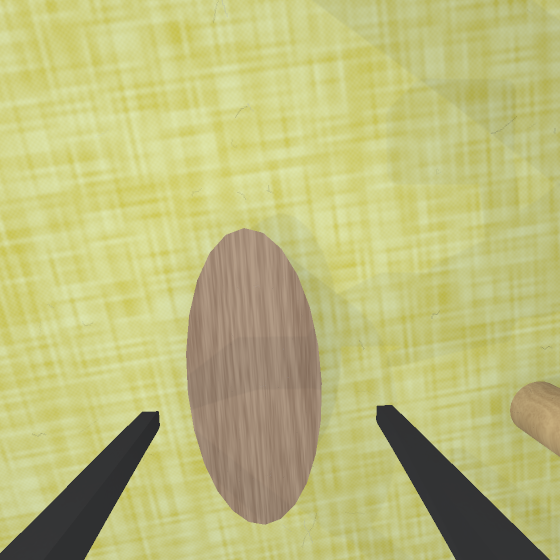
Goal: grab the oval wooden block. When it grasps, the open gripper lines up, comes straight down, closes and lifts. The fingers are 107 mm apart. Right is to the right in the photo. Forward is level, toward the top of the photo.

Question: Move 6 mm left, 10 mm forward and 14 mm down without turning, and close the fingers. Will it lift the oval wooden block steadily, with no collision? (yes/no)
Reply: yes
